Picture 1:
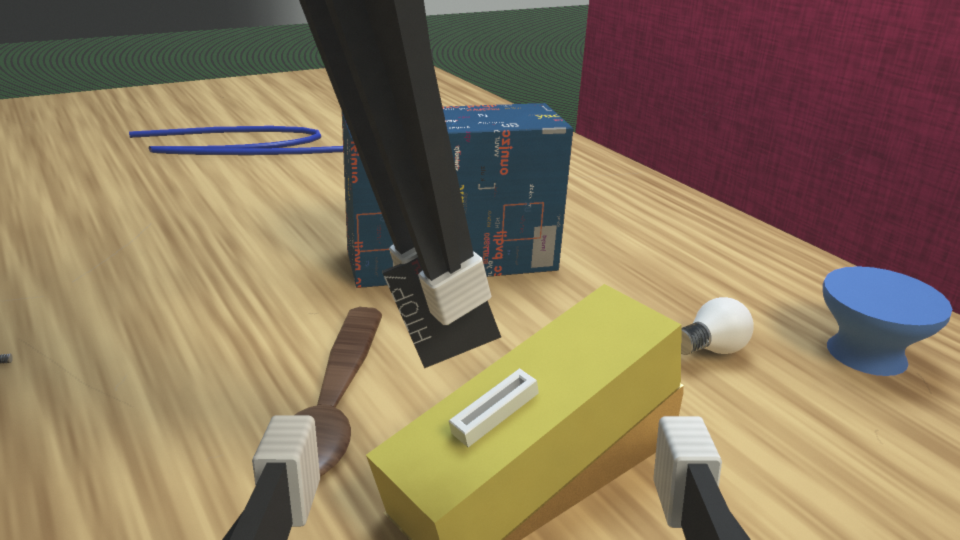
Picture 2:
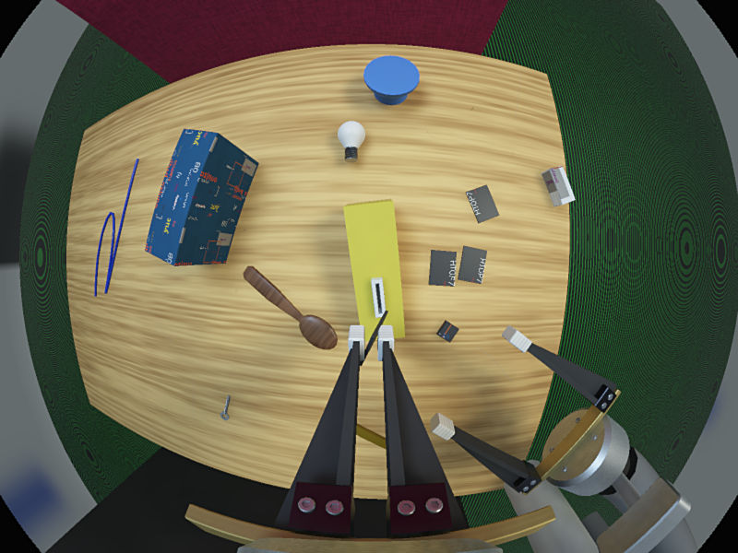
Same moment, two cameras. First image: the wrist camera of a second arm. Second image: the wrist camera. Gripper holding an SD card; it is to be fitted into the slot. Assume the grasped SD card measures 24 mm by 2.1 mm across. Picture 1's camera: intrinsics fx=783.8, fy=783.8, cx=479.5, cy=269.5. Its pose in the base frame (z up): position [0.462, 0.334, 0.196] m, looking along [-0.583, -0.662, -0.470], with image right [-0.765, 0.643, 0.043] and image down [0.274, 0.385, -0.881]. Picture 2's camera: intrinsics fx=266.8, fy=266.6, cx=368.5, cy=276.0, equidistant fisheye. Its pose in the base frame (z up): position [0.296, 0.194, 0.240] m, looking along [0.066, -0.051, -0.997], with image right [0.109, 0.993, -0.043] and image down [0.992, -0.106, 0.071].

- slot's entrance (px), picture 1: (493, 399)
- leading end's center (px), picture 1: (462, 351)
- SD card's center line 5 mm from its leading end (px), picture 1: (456, 337)
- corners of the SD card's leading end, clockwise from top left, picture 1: (423, 365), (500, 334), (501, 337), (424, 369)
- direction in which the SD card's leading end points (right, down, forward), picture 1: [0.33, 0.86, 0.39]
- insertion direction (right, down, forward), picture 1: [0.14, 0.79, 0.60]
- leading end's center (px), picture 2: (380, 324)
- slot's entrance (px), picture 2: (378, 299)
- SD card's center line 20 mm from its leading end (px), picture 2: (372, 340)
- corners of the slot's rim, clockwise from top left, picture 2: (375, 284), (379, 283), (382, 314), (378, 314)
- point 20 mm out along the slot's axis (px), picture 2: (379, 311)
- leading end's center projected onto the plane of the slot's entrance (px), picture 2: (379, 308)
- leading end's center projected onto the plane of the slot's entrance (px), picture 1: (475, 412)
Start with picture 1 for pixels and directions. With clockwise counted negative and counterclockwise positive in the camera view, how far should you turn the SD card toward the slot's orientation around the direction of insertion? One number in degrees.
+27°
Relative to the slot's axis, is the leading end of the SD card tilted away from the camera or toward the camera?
toward
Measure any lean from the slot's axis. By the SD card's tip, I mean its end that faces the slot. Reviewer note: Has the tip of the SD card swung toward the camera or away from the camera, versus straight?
The tip has swung 14° toward the camera.
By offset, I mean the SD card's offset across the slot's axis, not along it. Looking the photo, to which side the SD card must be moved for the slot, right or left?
Right
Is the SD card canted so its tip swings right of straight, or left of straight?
Right
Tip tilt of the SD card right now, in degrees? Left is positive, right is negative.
-9°
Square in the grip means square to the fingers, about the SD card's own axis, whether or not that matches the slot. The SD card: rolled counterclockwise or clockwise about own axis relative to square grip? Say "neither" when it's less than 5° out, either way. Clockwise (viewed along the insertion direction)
clockwise
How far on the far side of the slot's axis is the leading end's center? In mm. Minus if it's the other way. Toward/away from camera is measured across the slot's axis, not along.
-3.9
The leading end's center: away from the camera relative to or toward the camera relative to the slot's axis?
toward
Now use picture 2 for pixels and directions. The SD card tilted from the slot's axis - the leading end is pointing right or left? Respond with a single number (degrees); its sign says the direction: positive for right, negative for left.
16
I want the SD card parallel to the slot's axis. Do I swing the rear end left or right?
right
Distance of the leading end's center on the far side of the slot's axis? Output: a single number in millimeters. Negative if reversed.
7.2
